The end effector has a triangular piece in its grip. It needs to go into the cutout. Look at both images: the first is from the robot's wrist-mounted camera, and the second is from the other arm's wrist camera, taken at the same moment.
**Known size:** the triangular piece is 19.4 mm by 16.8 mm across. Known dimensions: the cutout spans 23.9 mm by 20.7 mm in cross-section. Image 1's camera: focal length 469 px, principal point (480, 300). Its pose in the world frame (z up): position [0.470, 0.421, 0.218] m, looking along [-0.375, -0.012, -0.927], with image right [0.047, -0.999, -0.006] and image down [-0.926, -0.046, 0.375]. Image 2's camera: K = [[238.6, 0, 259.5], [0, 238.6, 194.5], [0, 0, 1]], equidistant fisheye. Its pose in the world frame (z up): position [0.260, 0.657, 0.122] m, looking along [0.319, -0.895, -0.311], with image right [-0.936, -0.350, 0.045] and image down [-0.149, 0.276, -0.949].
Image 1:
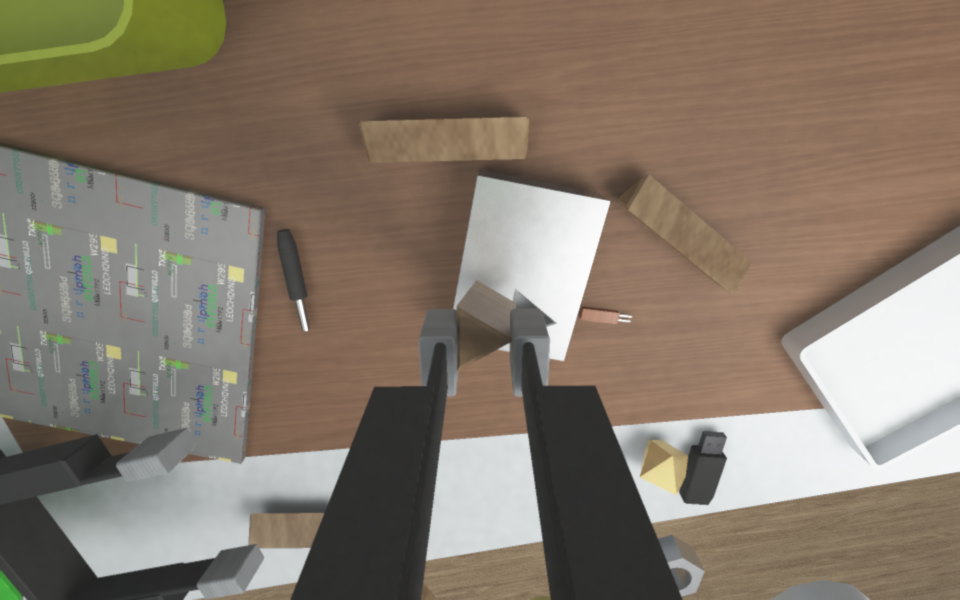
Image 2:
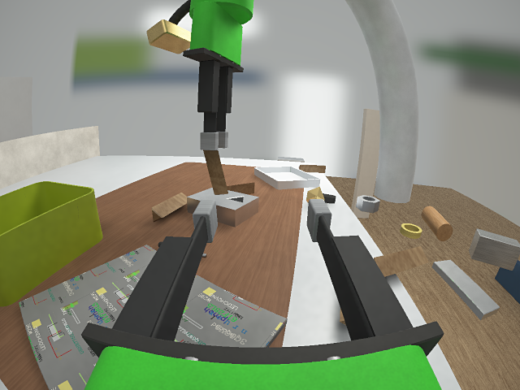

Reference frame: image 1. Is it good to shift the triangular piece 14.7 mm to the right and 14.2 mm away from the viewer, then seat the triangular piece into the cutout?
Not yet. Tilt the triangular piece's tail end 2 degrees to the right and 14 degrees away from the viewer, pivoting on its tip. Roll it 11 degrees clockwise, as seen from its tail end. Then make that move, and guide it straight in.
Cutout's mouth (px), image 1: (525, 317)
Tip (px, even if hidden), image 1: (489, 302)
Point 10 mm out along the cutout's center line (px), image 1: (527, 327)
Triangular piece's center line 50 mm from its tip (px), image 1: (480, 326)
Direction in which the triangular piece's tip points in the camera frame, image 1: [0.08, -0.15, 0.98]
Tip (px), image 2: (223, 193)
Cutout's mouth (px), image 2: (237, 198)
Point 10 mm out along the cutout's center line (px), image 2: (237, 191)
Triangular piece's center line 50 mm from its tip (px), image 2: (213, 153)
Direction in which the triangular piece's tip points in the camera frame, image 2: [0.19, 0.93, 0.31]
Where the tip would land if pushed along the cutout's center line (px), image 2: (223, 201)
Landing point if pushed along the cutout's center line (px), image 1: (489, 293)
